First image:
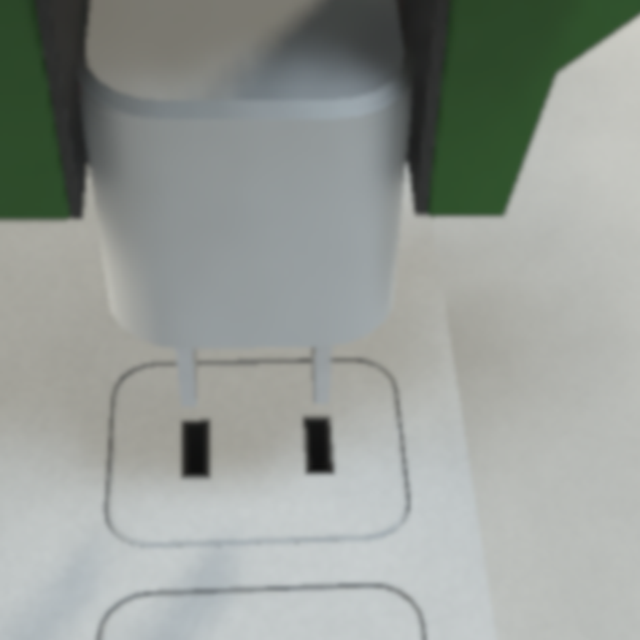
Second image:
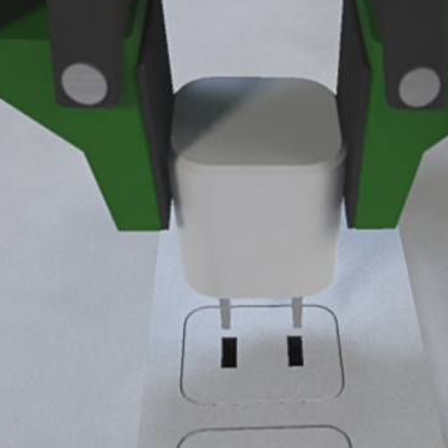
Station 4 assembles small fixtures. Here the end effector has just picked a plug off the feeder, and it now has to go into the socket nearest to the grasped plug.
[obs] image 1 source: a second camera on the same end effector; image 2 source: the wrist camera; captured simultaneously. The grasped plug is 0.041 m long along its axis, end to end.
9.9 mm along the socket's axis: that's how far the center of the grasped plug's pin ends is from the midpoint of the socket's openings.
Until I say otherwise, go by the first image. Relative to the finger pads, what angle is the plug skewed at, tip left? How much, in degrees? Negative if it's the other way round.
0
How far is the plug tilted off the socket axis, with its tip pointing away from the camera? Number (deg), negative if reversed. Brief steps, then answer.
Tip at (255, 383)
30 mm back along its center line: (248, 130)
If it were straight, that would be at (246, 130)
The difference has a component of 0.0 px away from the camera
At about 7.85 px/mm, that's 0.0 / 7.85 = 0.0 mm
Its rear end leans asin(0.0 / 30) = 0° that way
So: 0
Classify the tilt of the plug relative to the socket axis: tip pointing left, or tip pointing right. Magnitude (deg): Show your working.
Tip at (255, 383)
30 mm back along its center line: (248, 130)
If it were straight, that would be at (246, 130)
The difference has a component of 2.1 px right
At about 12.55 px/mm, that's 2.1 / 12.55 = 0.2 mm
Its rear end leans asin(0.2 / 30) = 0° that way
So: 0°
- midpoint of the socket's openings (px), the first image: (257, 446)
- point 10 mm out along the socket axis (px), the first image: (255, 381)
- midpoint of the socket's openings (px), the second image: (262, 351)
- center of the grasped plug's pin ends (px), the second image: (261, 317)
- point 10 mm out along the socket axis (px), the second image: (261, 316)
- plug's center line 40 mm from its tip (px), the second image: (256, 122)
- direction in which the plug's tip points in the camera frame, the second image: [-0.06, 0.62, 0.78]
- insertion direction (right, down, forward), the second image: [-0.06, 0.62, 0.78]
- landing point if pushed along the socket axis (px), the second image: (262, 351)
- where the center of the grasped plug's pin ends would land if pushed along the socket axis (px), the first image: (257, 447)
